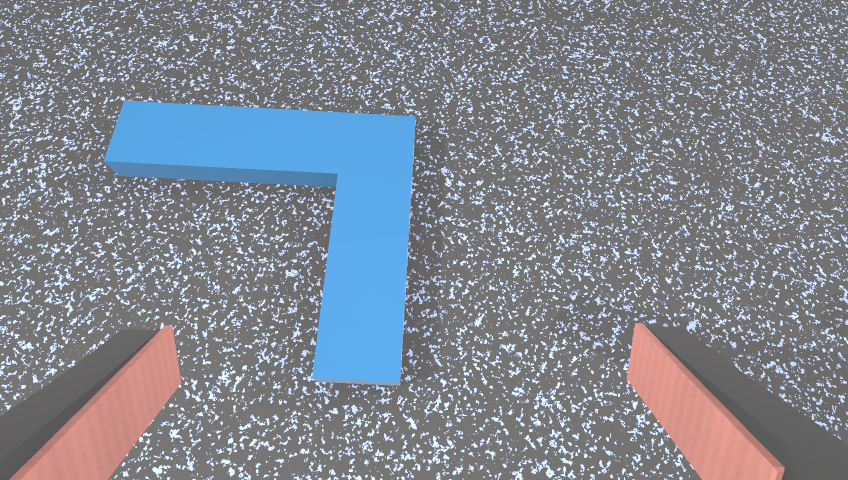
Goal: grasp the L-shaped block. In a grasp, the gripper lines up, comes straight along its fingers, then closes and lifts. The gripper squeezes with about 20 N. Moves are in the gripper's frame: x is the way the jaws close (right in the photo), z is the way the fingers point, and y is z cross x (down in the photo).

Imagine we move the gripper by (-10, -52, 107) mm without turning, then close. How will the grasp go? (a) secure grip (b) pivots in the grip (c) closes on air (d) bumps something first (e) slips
c
